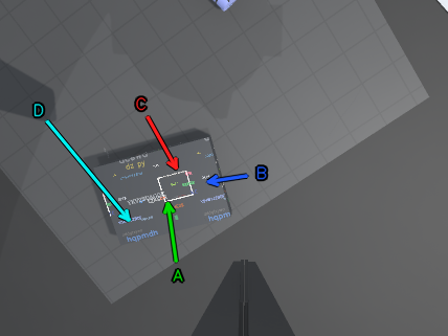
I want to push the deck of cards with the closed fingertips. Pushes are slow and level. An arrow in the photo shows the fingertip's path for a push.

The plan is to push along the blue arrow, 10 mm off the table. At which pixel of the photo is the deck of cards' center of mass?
(165, 190)

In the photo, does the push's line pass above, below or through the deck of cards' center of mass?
Through it

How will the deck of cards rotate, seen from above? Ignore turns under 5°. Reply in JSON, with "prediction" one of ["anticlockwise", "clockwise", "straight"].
{"prediction": "straight"}
